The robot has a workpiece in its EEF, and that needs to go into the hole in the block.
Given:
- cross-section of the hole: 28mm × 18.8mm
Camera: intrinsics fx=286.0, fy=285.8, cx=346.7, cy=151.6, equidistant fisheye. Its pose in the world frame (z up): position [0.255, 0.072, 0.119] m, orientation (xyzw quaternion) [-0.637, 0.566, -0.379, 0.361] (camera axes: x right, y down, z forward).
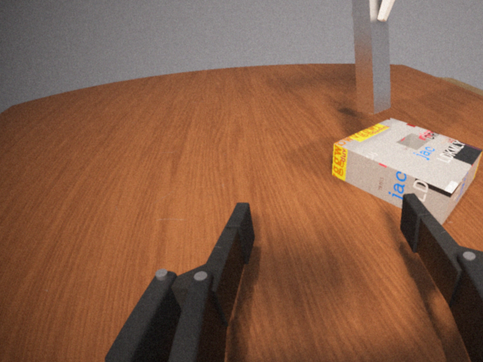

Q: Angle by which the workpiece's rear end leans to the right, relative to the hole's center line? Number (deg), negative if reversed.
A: -8.2

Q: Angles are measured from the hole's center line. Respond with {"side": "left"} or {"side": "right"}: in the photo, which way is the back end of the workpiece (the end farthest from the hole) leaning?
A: {"side": "left"}

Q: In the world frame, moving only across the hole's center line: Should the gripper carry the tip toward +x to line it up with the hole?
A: no

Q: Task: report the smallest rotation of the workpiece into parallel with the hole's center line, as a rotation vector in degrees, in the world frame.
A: [8, -5, 0]

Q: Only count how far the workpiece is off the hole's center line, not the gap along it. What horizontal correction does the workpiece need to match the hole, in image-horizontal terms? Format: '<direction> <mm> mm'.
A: right 35.0 mm

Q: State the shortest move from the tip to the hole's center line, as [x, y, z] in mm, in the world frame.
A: [-7.0, -34.4, 0.0]

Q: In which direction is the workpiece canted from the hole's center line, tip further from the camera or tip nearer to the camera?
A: nearer

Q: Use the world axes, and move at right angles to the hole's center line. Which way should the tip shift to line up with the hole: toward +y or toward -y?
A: -y

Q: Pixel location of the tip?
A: [374, 109]

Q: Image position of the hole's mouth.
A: [414, 141]

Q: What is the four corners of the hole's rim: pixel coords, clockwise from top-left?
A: [395, 142], [411, 132], [431, 139], [416, 150]

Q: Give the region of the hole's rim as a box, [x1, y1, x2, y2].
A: [395, 132, 431, 150]

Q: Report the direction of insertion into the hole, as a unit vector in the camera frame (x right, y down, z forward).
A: [-0.07, 0.89, 0.45]

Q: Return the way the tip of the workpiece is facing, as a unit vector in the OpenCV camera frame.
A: [0.05, 0.93, 0.37]

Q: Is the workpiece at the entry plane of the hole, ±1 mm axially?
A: no

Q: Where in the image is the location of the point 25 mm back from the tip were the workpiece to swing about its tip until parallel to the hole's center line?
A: [377, 79]

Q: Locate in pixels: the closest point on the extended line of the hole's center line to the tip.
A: [418, 117]
